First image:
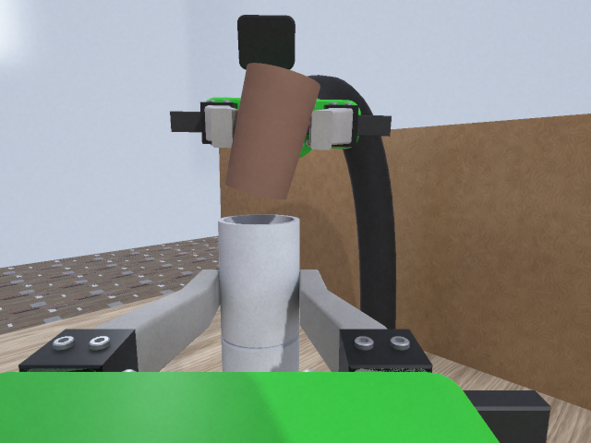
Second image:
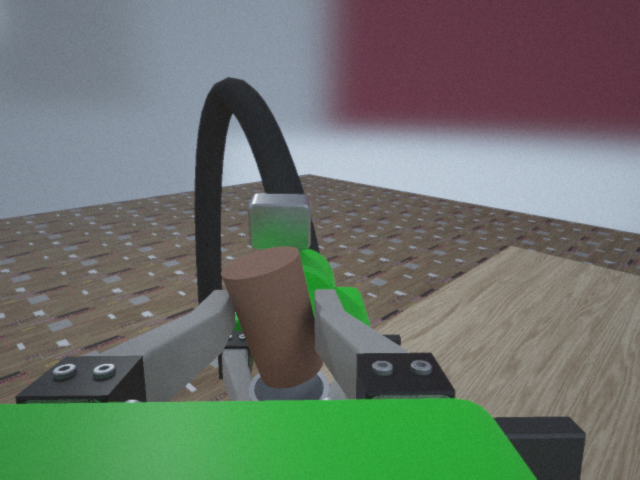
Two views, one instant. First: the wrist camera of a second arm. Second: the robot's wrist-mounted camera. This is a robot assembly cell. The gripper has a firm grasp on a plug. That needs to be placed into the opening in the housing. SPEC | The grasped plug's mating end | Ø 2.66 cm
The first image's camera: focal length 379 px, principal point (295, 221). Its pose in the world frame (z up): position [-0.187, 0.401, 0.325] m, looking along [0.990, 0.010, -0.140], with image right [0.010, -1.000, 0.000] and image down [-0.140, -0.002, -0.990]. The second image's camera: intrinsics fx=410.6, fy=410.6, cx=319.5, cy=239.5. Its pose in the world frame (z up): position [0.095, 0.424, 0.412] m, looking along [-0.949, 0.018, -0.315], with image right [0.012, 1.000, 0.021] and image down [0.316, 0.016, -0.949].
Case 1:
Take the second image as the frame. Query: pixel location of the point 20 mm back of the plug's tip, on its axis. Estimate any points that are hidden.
(278, 321)

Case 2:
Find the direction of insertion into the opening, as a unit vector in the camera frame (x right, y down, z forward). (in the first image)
[0.00, 0.99, 0.14]

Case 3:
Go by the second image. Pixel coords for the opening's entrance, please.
(289, 386)

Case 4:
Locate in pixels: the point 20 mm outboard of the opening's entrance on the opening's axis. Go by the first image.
(258, 167)

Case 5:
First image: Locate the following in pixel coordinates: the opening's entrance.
(259, 219)

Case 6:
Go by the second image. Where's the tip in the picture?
(292, 367)

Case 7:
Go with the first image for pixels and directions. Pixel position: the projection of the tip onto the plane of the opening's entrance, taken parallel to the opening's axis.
(256, 218)

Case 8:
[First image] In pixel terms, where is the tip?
(255, 191)

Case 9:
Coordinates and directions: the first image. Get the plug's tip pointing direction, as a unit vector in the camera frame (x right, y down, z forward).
[-0.25, 0.95, 0.16]

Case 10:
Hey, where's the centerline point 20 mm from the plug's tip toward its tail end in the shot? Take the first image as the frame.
(268, 140)

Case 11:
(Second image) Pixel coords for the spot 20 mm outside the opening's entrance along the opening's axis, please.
(289, 342)

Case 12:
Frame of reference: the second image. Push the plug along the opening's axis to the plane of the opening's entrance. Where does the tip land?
(292, 390)

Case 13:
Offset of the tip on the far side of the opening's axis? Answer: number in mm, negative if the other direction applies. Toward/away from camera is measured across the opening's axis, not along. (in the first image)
2.3

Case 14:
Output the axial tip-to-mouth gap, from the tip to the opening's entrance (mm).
10.7

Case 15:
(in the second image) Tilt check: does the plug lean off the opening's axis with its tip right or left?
right

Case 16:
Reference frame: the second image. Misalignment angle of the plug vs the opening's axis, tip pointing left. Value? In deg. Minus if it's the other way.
-15

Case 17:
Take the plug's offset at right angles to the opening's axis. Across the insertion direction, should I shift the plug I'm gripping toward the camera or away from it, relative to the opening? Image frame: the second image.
I should shift it away from the camera.

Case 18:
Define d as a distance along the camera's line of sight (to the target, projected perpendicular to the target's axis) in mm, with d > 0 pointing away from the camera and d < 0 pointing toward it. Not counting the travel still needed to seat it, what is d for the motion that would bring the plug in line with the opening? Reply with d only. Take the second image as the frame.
2.2

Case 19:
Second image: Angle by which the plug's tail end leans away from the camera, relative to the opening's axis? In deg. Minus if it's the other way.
2

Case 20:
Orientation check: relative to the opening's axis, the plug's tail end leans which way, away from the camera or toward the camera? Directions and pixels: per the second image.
away
